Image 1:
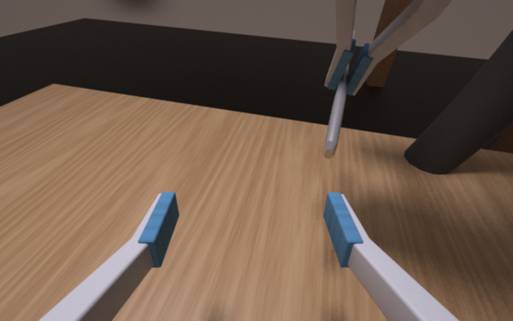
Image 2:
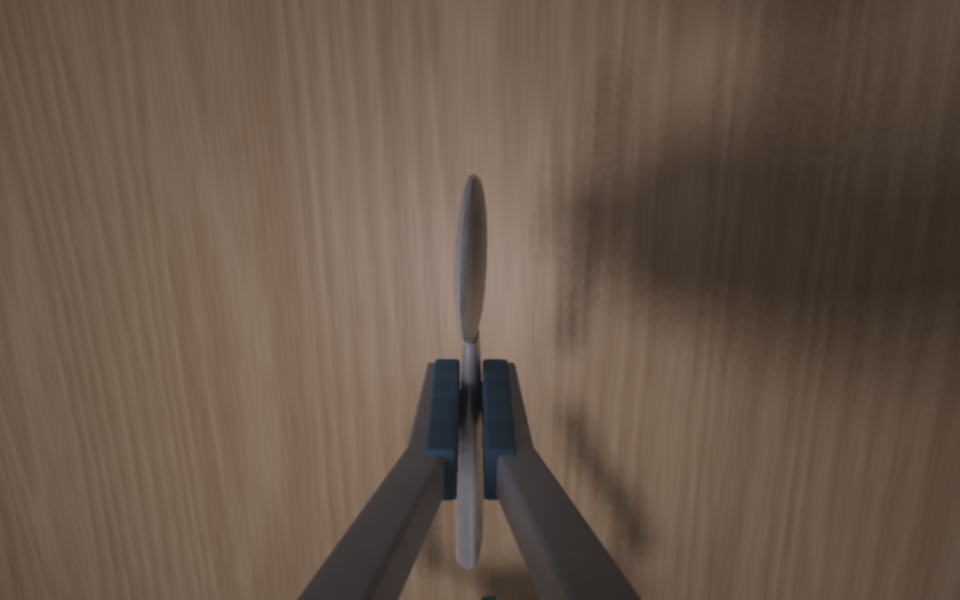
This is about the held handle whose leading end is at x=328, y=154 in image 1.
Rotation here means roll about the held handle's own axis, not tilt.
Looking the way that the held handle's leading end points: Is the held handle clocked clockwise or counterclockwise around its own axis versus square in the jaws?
Clockwise
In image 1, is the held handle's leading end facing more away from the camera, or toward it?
Toward
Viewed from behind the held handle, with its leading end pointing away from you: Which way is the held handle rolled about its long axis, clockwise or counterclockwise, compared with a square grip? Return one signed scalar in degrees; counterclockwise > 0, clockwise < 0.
-10
